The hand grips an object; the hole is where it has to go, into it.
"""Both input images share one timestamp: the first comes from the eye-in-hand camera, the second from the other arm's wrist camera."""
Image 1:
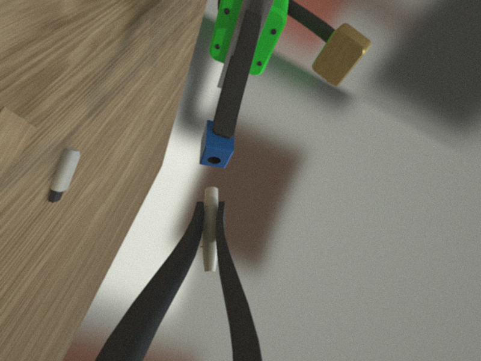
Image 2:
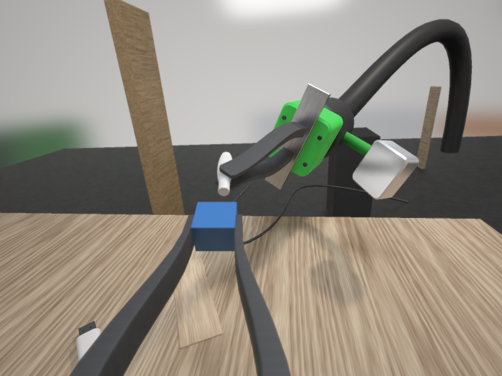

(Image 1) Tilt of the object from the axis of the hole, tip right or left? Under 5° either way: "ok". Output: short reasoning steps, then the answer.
Tip at [211, 189]
30 mm back along its center line: [210, 239]
If it were straight, that would be at [209, 238]
The difference has a component of 1.6 px right
At about 1.84 px/mm, that's 1.6 / 1.84 = 0.9 mm
Its tail end leans asin(0.9 / 30) = 2° that way, so its tip points left
So: ok
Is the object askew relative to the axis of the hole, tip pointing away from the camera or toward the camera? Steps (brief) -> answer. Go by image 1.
If it were straight, the object would be seen about 64° from end-on
It's seen about 66° from end-on
Its tail end leans 66 - 64 = 2° away from the camera, so its tip points toward the camera
So: Toward
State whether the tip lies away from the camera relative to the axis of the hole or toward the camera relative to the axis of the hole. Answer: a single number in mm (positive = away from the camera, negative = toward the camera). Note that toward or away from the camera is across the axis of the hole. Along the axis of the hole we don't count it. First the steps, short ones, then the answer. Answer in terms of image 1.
Image 1: tip at [211, 189], hole at [214, 160]
Image 2: tip at [223, 191], hole at [214, 213]
Let g be the gap along the axis, d the offset away from image 1's camera, and s the offset to the right in image 1
s ≈ -0.6 mm
In image 1 it looks 17.3 mm out along the axis: 0.84 g + 0.54 d = 17.3
In image 2 it looks 3.5 mm across the axis (right is positive): -1.0 d - 0.01 s = 3.5
Solving: g = 22.8 mm, d = -3.5 mm
So: -3.5
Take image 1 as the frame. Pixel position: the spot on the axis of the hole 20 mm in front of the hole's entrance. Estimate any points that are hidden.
[212, 187]
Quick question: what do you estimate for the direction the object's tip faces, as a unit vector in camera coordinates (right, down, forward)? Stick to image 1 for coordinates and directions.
[-0.03, -0.90, 0.43]
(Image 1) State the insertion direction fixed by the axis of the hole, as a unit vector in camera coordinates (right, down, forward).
[-0.01, -0.88, 0.48]
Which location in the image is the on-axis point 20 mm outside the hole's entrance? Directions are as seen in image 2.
[218, 193]
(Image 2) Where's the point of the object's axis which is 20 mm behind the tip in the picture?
[224, 174]
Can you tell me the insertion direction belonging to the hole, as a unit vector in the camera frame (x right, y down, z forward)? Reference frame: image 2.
[0.00, 0.59, -0.81]
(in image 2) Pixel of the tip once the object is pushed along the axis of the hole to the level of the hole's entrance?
[220, 215]
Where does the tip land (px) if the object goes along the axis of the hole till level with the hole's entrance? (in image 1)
[213, 157]
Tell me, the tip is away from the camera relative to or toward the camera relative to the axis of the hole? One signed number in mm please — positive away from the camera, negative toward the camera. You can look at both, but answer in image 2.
+0.6
